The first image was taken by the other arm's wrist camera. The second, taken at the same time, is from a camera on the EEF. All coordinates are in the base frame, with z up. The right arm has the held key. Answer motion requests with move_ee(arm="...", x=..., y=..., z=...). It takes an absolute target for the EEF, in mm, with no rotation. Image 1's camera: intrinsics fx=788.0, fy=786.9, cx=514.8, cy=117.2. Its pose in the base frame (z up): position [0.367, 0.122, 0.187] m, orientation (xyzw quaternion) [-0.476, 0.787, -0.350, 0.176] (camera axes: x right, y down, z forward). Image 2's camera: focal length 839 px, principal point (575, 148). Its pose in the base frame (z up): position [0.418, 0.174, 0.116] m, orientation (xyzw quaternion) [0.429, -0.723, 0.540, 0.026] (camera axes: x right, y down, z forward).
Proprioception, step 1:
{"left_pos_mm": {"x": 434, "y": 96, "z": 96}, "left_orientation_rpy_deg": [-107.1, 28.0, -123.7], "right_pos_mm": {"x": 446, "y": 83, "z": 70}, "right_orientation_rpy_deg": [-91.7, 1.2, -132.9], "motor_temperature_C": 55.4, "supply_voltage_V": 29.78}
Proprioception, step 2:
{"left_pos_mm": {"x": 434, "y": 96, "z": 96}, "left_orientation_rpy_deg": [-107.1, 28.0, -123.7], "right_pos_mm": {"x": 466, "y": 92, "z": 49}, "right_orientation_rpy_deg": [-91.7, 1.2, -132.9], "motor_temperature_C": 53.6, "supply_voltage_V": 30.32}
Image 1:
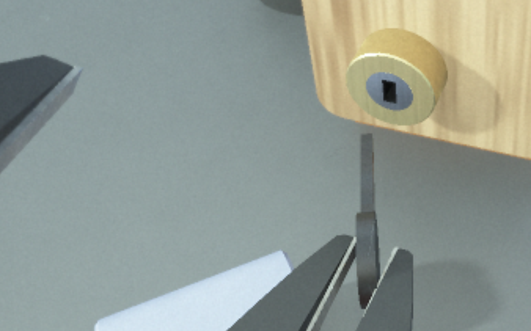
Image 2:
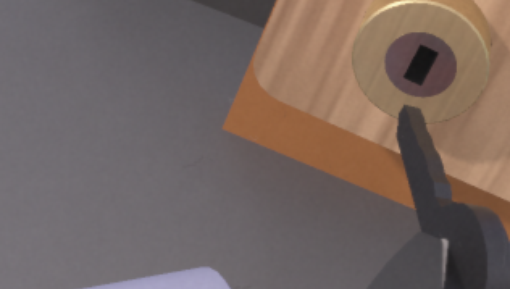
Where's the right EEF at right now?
{"x": 466, "y": 92, "z": 49}
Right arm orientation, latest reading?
[-91.7, 1.2, -132.9]
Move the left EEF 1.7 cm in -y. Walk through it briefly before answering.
Now at {"x": 434, "y": 96, "z": 96}
Move by {"x": 0, "y": -17, "z": 0}
x: 434 + 0 = 434
y: 96 - 17 = 79
z: 96 + 0 = 96
=> move_ee(arm="left", x=434, y=79, z=96)
